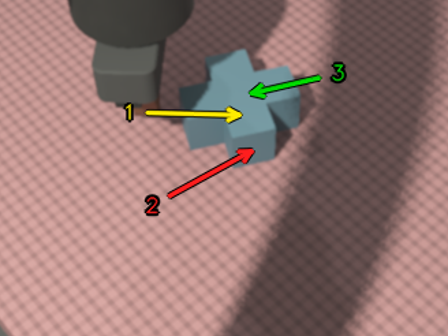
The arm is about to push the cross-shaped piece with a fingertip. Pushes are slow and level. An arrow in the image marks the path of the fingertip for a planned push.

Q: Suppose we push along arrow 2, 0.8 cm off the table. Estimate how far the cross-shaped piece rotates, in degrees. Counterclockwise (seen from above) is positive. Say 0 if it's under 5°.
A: 28
